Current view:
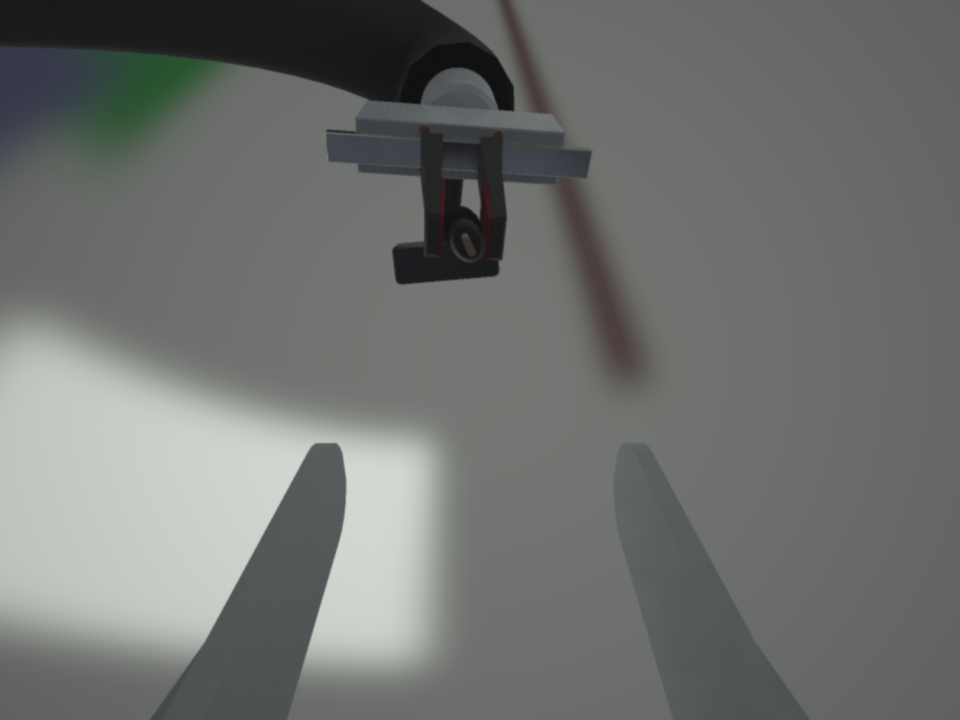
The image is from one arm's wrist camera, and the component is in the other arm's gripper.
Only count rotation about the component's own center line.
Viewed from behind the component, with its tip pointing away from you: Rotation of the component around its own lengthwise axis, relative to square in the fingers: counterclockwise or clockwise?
clockwise
